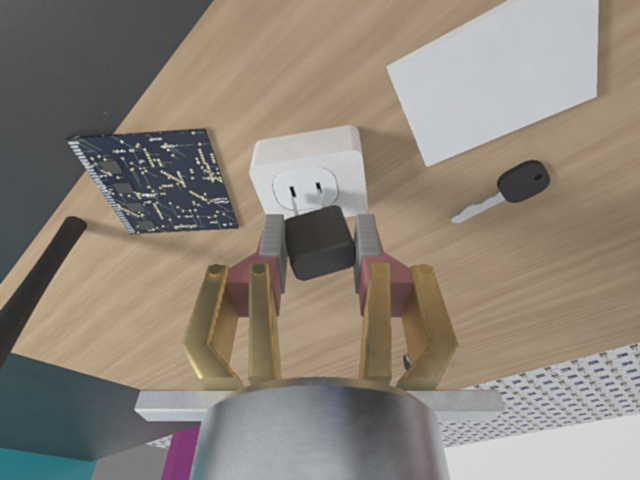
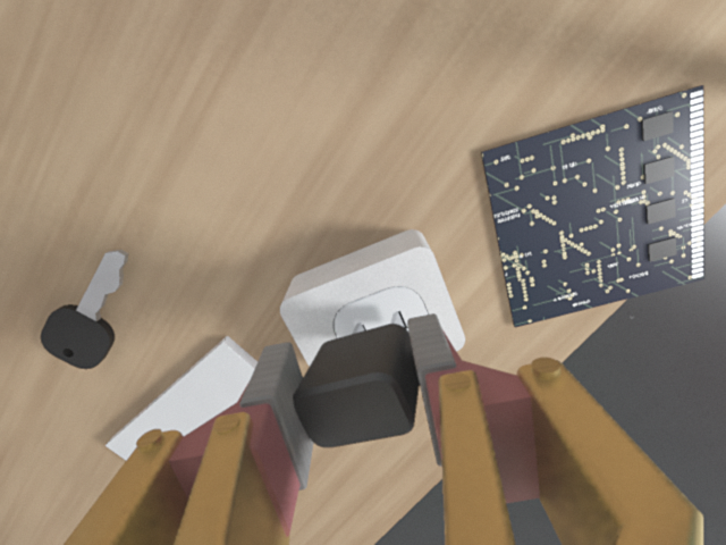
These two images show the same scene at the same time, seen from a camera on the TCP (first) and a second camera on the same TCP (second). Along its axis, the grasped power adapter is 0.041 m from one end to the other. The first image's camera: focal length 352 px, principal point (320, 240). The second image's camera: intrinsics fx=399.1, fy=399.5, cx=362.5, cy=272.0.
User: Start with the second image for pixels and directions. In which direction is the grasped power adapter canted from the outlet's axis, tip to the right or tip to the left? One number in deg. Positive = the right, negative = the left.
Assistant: +12
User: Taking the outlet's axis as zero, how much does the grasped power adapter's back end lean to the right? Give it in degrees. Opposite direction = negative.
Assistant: -12
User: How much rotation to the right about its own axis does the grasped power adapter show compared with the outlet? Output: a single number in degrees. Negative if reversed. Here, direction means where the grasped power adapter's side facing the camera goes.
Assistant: -1
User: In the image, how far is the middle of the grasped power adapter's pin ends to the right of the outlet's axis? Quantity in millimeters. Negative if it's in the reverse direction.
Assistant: -0.5
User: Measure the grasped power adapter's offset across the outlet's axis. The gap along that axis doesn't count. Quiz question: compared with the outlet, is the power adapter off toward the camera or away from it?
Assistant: Toward it
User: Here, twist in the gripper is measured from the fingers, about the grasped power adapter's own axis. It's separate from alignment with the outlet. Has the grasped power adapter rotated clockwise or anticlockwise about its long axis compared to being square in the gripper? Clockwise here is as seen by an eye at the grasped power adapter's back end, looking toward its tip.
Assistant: Anticlockwise
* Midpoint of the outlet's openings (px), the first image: (305, 190)
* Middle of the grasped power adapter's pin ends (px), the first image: (306, 197)
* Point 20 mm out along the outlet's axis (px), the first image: (304, 219)
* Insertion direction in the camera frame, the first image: [0.00, -0.73, 0.68]
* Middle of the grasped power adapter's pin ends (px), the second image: (380, 325)
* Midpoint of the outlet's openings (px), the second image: (382, 327)
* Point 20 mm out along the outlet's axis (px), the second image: (386, 362)
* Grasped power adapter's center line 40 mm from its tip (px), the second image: (351, 412)
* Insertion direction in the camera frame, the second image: [0.00, -0.35, 0.94]
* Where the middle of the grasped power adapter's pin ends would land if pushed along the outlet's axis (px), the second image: (380, 321)
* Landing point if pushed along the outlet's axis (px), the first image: (306, 193)
